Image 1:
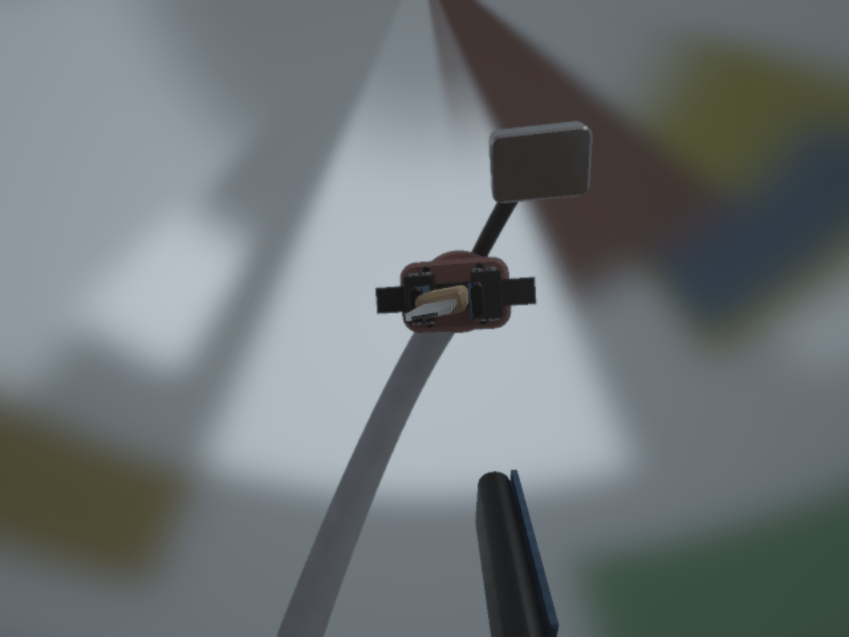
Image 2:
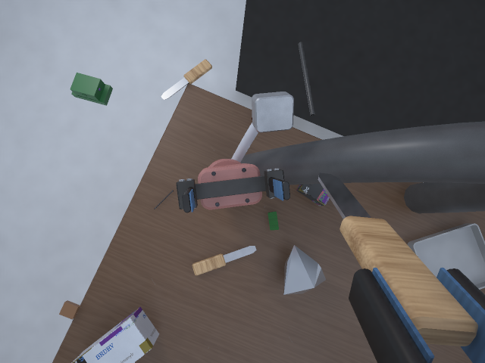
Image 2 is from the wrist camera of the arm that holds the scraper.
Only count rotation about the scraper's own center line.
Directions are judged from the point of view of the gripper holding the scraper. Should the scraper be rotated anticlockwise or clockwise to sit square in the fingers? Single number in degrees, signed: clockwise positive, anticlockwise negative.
-7
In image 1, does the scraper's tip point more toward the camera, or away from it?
toward
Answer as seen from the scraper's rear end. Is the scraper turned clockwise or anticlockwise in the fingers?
clockwise
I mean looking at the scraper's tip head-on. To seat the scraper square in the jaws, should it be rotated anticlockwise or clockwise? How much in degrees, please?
7 degrees clockwise
